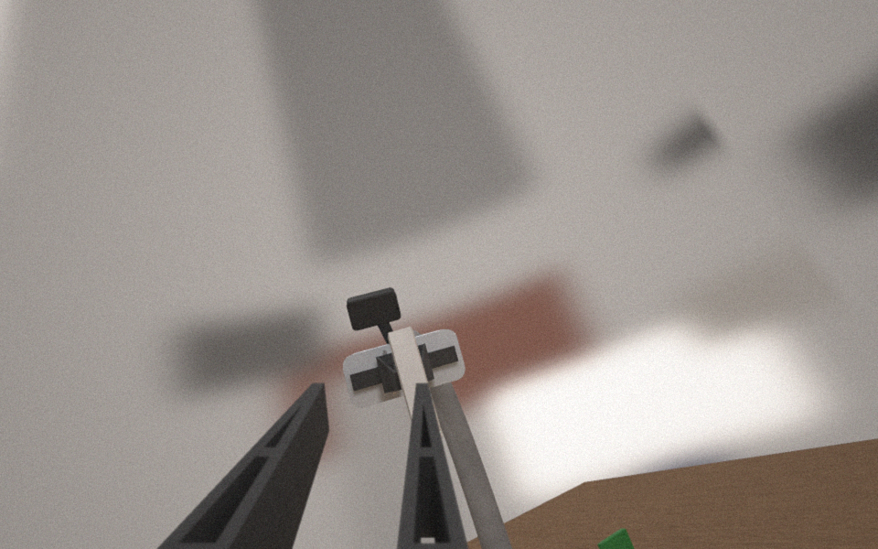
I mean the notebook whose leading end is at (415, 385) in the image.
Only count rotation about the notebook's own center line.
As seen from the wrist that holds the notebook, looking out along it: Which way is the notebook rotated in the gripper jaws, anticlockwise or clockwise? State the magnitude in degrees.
Clockwise, 1°

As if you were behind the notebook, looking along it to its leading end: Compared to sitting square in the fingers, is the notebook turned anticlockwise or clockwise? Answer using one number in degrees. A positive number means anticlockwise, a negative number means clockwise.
-1

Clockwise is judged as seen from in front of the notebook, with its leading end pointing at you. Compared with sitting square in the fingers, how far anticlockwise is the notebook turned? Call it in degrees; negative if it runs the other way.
1

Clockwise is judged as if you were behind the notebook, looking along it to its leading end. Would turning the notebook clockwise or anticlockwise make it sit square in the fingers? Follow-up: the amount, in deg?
Anticlockwise, 1°
